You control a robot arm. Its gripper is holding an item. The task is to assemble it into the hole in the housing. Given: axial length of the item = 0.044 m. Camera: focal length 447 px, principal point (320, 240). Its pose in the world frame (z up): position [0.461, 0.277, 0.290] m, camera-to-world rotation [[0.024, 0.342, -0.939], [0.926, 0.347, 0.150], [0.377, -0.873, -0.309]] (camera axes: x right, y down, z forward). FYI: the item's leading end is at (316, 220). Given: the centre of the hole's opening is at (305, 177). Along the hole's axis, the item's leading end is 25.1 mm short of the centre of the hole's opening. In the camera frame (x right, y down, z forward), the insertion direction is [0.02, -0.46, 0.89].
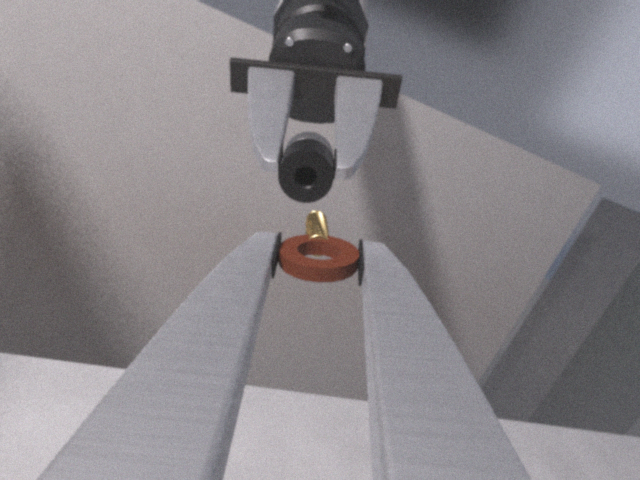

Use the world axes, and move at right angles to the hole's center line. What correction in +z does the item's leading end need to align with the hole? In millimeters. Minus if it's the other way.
5.4
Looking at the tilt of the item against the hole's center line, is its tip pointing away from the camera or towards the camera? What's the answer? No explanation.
Away
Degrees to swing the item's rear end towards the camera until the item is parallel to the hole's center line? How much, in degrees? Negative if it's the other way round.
-5
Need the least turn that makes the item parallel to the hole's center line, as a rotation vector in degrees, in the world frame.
[0, 5, -1]
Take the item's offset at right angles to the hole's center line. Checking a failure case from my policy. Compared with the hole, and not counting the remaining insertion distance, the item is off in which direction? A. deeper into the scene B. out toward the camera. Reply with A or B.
A
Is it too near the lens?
No
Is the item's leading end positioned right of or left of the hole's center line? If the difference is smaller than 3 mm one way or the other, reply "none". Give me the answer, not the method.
Right
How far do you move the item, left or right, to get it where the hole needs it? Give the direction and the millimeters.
5.7 mm left
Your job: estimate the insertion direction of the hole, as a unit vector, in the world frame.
[-0.99, -0.01, 0.13]
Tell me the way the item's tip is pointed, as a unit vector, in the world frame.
[-1.00, -0.02, 0.05]
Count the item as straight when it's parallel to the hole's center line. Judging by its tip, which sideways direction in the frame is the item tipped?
Left
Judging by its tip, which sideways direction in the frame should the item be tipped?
Right
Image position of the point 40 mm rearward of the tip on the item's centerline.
(319, 268)
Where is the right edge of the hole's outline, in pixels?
(316, 178)
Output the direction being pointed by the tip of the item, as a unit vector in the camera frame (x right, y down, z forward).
[-0.03, -0.39, 0.92]
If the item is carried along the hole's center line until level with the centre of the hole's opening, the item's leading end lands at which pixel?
(317, 195)
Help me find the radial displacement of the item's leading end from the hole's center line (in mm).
9.3 mm
